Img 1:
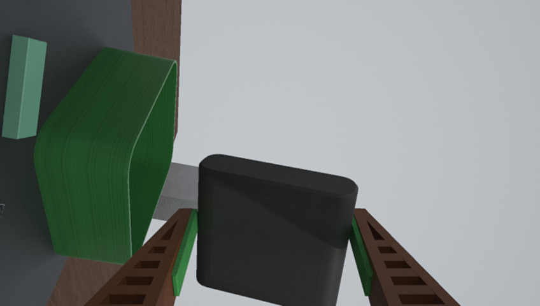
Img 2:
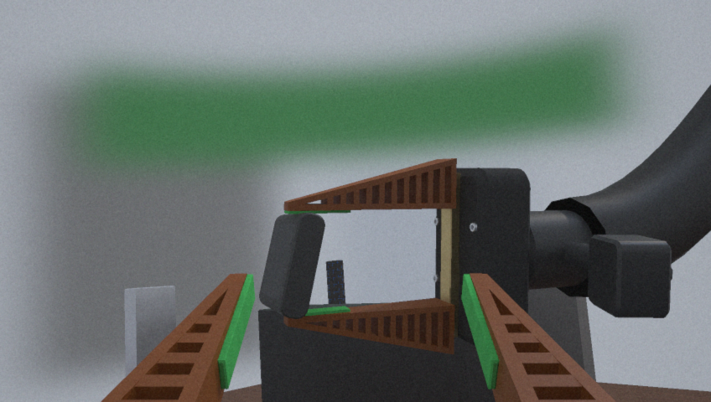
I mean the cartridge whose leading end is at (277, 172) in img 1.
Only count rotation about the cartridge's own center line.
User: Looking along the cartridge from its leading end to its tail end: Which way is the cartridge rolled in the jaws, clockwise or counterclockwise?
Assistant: clockwise

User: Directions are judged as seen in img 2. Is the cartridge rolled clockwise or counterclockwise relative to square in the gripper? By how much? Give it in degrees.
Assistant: clockwise, 14°

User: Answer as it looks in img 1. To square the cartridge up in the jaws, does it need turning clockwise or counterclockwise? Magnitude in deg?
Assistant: counterclockwise, 14°

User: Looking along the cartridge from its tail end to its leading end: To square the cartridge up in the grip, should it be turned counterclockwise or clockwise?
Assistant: clockwise
